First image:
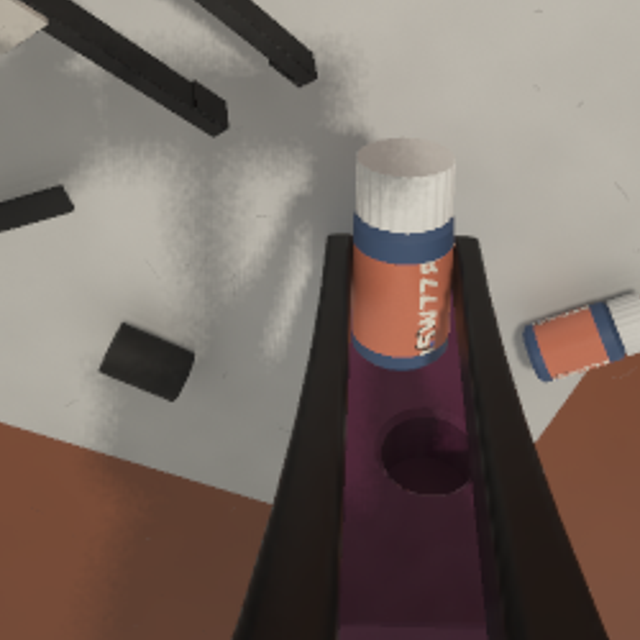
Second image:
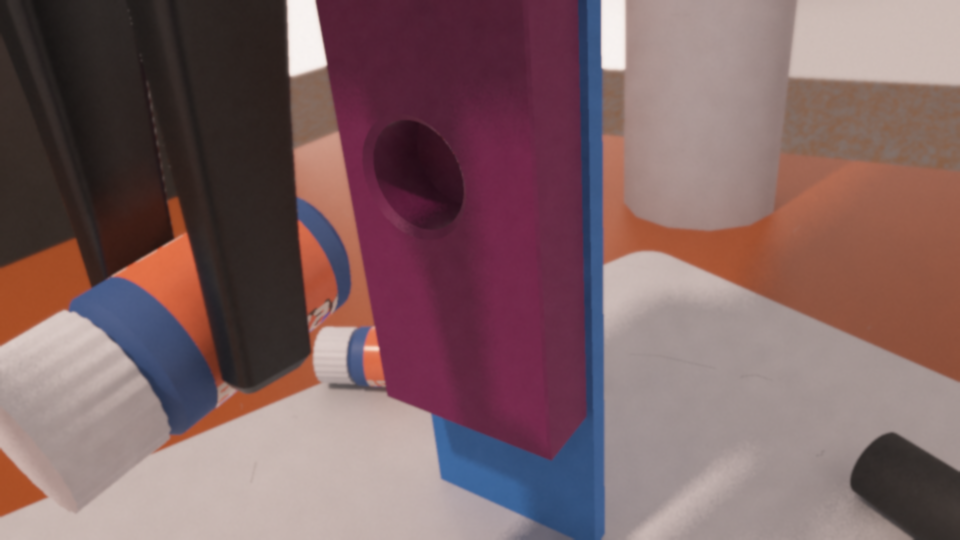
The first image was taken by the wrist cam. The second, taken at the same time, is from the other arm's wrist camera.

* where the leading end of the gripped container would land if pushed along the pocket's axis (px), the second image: [443, 170]
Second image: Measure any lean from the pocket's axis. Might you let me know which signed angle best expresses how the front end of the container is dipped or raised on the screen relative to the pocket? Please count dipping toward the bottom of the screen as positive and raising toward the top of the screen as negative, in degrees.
-5.3°
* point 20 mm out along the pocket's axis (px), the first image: [432, 387]
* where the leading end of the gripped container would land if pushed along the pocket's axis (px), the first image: [394, 458]
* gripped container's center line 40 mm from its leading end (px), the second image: [61, 414]
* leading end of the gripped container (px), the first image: [399, 345]
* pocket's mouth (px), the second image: [411, 179]
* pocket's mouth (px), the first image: [428, 449]
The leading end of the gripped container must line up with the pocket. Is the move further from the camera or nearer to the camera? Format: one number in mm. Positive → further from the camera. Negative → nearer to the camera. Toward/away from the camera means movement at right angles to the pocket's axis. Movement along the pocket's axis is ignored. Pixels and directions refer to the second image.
8.7
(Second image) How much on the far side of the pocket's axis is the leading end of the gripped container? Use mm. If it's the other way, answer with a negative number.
-8.7
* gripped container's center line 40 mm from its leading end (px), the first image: [405, 180]
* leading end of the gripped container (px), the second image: [307, 244]
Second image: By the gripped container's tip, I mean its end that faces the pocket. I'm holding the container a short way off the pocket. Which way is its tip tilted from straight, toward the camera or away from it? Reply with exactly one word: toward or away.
toward
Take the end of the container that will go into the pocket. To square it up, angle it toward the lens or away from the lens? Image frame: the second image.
Away from the lens
